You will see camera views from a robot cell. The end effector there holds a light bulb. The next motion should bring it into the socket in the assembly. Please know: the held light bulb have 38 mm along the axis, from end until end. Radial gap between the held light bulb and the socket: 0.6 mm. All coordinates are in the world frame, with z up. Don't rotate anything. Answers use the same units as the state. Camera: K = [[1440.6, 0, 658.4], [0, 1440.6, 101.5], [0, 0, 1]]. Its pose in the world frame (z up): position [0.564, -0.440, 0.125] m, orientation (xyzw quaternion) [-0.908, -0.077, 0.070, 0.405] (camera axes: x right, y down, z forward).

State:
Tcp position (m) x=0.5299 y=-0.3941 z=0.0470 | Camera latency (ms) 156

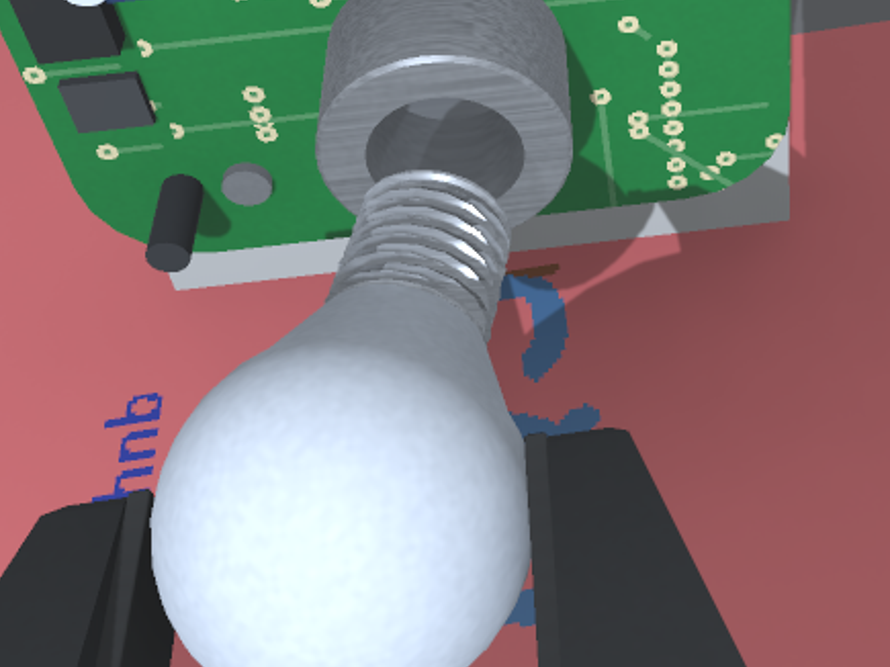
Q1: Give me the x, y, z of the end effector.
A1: x=0.5299 y=-0.3941 z=0.0470

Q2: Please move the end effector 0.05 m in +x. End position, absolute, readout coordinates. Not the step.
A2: x=0.5799 y=-0.3941 z=0.0470
